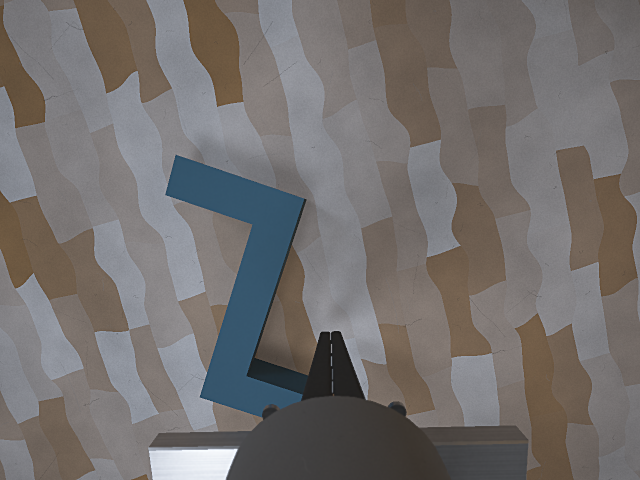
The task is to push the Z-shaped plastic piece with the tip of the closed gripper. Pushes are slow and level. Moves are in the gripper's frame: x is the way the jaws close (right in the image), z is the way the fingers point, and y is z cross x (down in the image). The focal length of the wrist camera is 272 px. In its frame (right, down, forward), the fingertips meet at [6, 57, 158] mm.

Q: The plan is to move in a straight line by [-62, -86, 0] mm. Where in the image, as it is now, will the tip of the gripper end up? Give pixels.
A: [212, 193]

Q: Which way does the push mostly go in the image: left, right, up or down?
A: up

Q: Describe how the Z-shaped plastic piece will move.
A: It slides, and turns counterclockwise by about 30° (seen from above).

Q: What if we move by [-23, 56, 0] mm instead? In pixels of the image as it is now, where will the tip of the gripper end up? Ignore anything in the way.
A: [296, 425]
